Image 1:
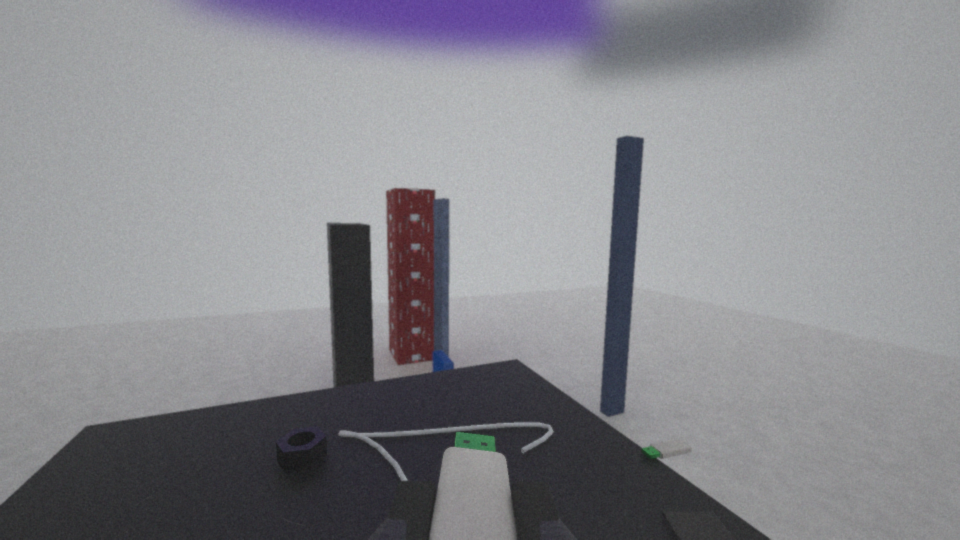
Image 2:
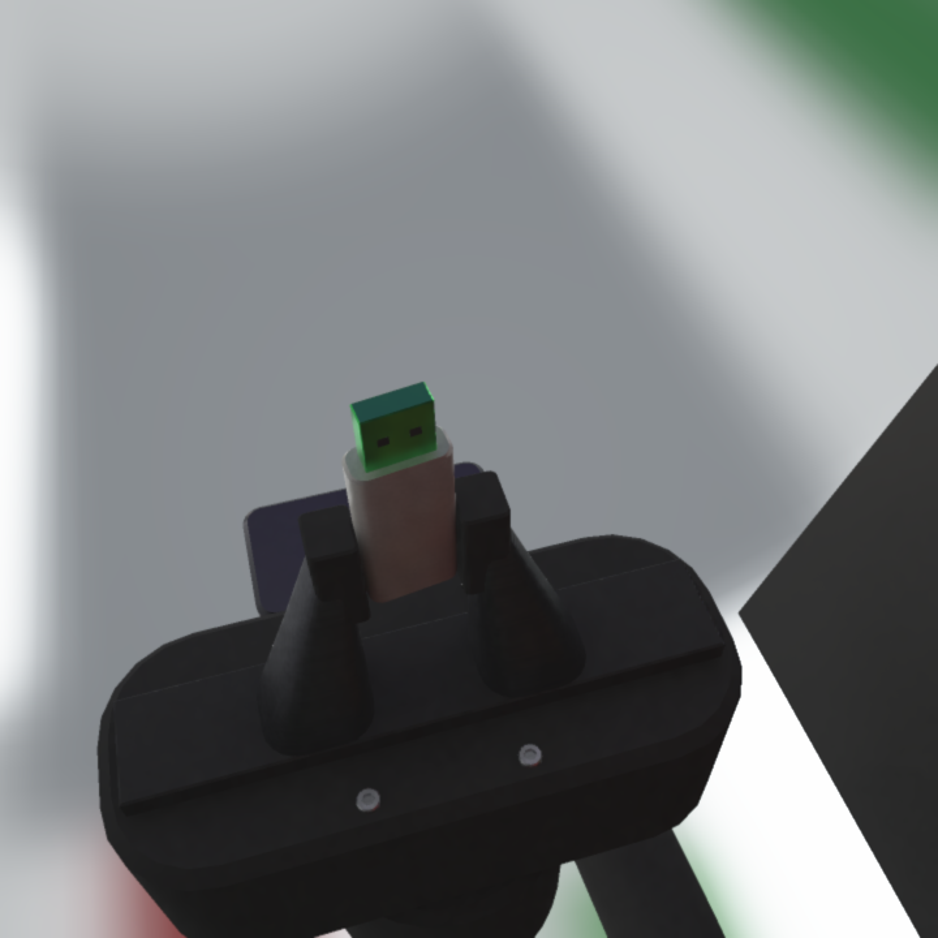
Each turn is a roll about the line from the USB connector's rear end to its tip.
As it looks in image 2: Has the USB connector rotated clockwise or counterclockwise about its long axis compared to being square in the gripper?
Counterclockwise

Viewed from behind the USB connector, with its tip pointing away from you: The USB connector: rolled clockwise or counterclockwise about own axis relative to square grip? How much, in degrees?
Clockwise, 7 deg
